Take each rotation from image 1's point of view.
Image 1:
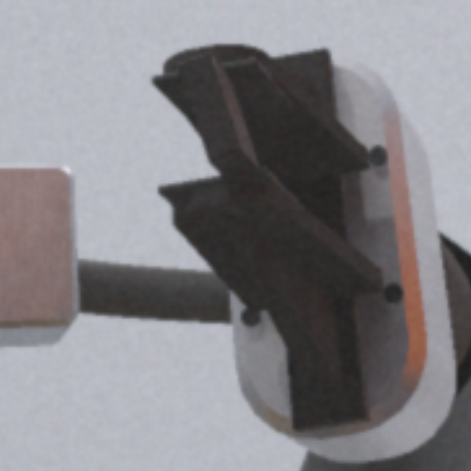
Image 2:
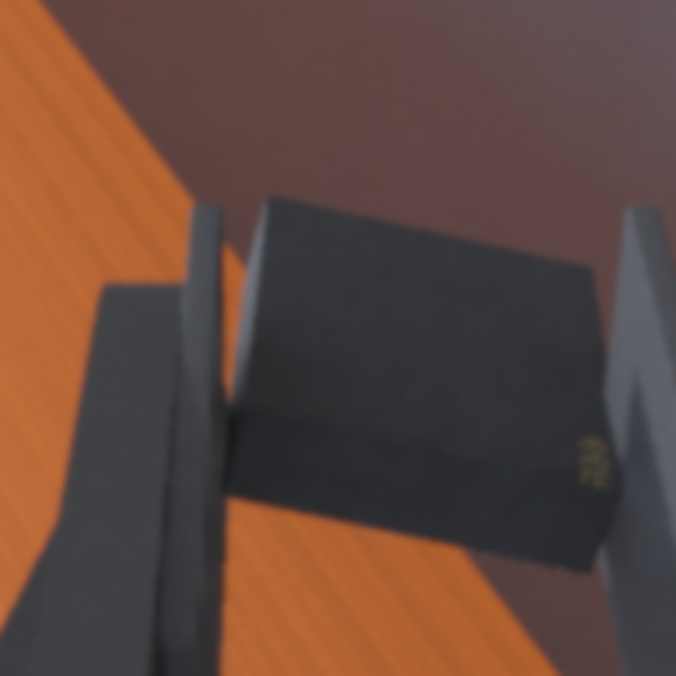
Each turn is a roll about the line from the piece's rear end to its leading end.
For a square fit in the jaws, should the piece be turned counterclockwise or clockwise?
clockwise
